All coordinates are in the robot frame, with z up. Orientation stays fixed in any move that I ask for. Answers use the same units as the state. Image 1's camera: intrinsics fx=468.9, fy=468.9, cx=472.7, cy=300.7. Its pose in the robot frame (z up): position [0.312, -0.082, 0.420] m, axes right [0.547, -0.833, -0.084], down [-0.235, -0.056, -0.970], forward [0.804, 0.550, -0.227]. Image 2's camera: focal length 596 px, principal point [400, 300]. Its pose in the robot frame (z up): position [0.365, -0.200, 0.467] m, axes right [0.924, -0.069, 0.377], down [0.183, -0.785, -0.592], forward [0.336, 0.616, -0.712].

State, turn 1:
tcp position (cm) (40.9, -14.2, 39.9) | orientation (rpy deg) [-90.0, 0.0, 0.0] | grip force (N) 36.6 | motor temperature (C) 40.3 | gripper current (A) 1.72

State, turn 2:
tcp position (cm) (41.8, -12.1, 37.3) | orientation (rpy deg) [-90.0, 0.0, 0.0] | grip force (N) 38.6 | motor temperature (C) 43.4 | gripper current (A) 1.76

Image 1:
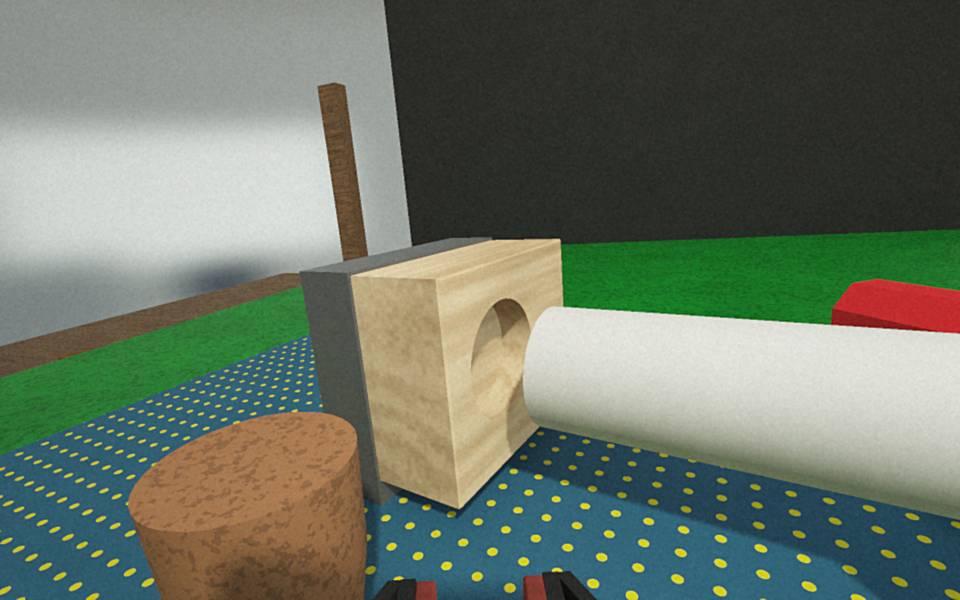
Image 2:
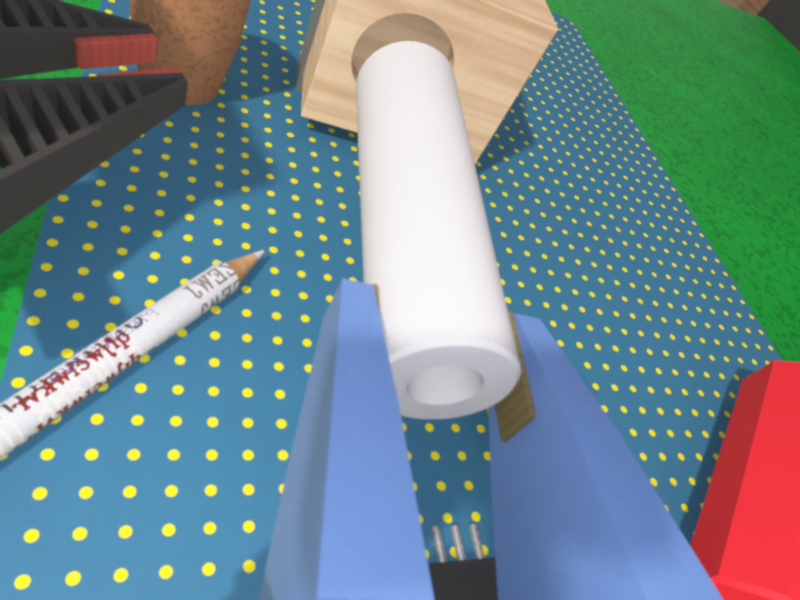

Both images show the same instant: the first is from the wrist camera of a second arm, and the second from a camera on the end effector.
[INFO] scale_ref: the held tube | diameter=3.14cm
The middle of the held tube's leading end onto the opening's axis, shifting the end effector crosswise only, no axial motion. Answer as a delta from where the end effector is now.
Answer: (0.0, 0.0, 0.0)

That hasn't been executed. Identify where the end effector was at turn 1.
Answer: (40.9, -14.2, 39.9)
